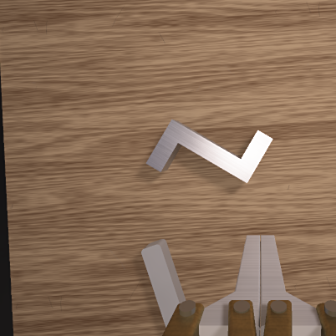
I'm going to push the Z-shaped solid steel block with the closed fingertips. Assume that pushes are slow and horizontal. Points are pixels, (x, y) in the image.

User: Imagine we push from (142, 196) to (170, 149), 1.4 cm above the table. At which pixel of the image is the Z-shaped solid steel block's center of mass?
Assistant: (211, 150)

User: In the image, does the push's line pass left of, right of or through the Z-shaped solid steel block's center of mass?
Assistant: Left of it

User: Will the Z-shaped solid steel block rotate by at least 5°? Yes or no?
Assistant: Yes
